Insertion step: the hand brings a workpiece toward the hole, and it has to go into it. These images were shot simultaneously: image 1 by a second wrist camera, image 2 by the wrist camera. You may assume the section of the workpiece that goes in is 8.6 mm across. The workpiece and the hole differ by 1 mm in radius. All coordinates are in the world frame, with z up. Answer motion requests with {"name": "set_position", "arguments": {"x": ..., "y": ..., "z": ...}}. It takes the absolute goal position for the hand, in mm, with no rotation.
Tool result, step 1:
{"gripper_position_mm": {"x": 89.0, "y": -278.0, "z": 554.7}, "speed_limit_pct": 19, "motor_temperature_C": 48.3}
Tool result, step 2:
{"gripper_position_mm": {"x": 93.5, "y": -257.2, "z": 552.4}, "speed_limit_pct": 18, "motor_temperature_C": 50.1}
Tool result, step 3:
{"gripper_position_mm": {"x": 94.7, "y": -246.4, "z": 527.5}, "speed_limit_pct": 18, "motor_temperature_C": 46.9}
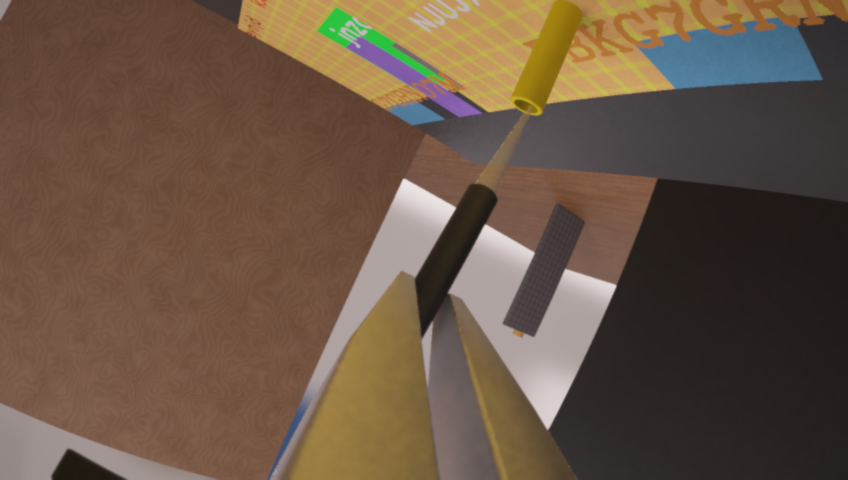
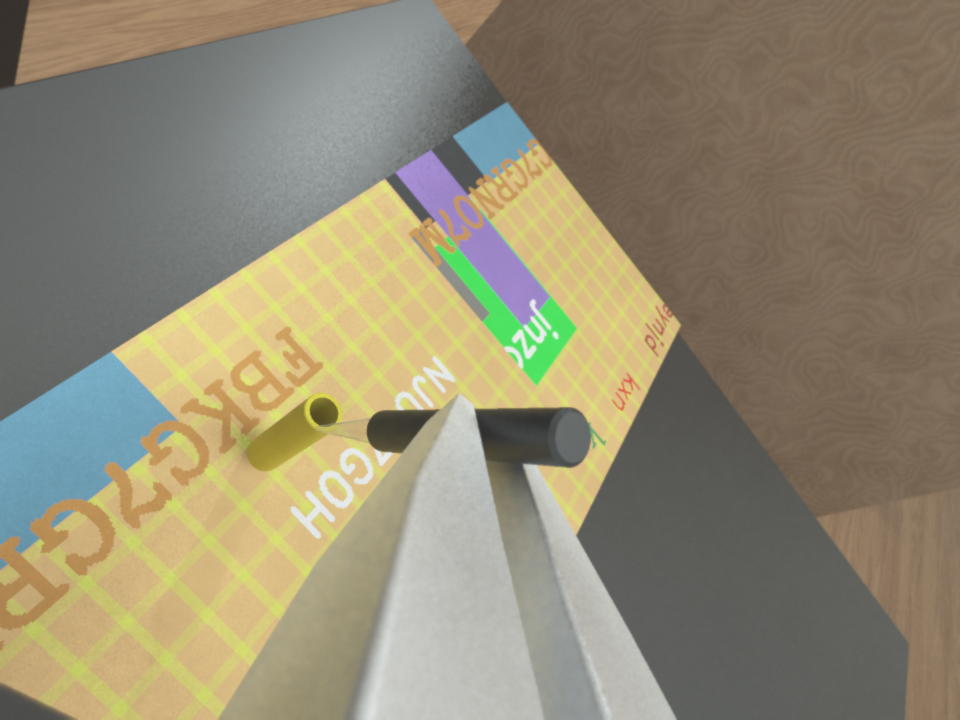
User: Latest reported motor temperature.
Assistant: 46.9 C

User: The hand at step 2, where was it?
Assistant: {"x": 93.5, "y": -257.2, "z": 552.4}
